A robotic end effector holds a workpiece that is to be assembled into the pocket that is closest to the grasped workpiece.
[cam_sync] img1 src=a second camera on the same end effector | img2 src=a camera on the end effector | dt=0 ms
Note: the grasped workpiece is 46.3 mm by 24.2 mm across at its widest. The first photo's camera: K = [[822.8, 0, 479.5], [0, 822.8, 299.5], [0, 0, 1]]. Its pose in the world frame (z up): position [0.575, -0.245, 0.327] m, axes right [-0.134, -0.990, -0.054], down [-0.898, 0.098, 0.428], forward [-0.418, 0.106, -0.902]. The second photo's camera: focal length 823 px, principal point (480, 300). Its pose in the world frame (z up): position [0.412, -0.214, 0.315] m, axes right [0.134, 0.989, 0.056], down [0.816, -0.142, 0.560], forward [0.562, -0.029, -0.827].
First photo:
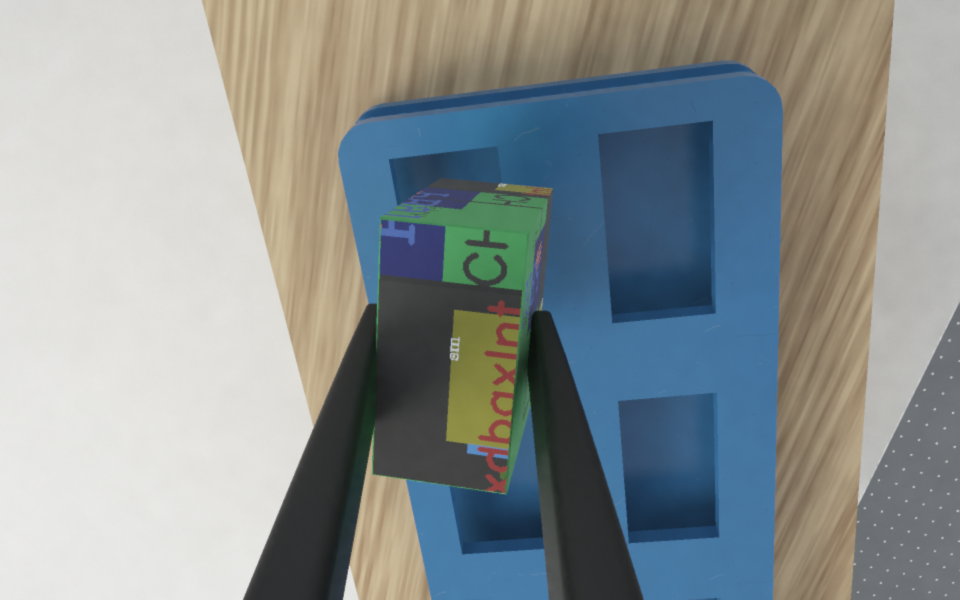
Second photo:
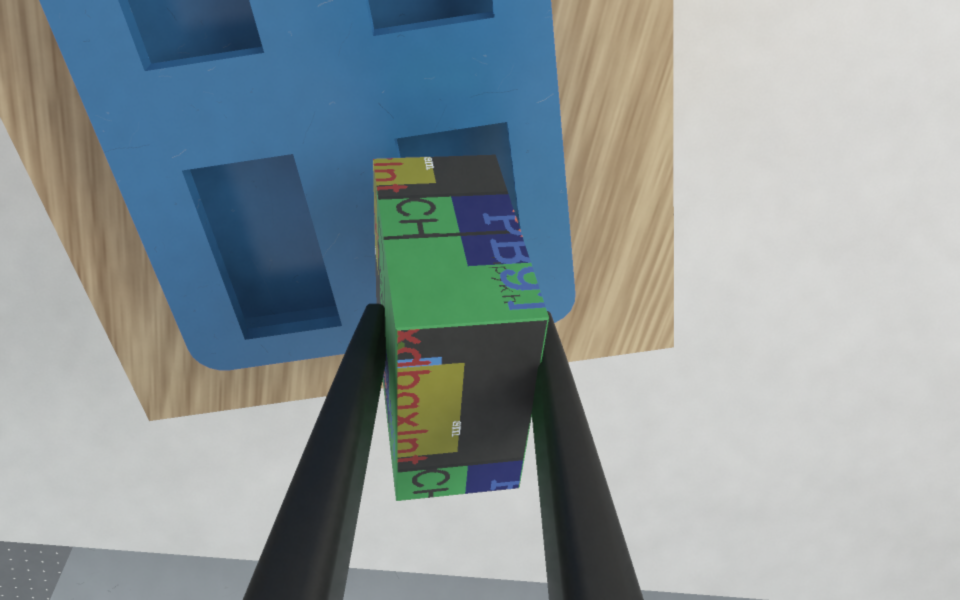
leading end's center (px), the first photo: (489, 287)
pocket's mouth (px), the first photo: (457, 249)
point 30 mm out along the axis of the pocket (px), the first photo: (446, 304)
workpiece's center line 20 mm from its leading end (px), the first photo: (473, 313)
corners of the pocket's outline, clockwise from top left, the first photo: (388, 159), (497, 146), (521, 331), (422, 341)
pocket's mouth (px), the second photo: (466, 224)
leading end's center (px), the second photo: (431, 247)
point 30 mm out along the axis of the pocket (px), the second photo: (472, 296)
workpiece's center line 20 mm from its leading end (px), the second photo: (444, 311)
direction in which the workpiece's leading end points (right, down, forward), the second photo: [-0.17, -0.68, 0.72]
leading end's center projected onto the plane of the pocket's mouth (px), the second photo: (431, 214)
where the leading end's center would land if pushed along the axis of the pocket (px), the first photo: (491, 261)
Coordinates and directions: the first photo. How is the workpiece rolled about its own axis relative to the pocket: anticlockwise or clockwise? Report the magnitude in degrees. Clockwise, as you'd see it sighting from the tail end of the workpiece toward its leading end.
10.6° clockwise
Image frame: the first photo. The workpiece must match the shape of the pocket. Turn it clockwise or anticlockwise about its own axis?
anticlockwise
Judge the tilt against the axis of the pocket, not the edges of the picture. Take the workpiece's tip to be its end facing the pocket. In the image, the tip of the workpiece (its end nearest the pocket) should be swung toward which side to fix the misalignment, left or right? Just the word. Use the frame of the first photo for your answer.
left
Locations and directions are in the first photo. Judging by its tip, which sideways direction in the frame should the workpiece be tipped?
Left
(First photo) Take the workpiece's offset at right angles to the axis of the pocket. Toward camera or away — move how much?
1.6 mm toward the camera.
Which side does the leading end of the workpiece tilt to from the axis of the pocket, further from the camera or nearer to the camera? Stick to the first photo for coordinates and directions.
further
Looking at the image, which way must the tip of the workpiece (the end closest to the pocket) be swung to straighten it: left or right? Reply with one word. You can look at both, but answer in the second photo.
right
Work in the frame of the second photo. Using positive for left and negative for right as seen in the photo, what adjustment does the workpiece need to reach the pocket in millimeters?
-8.0 mm
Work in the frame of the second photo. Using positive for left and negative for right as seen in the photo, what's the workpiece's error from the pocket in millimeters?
+8.0 mm
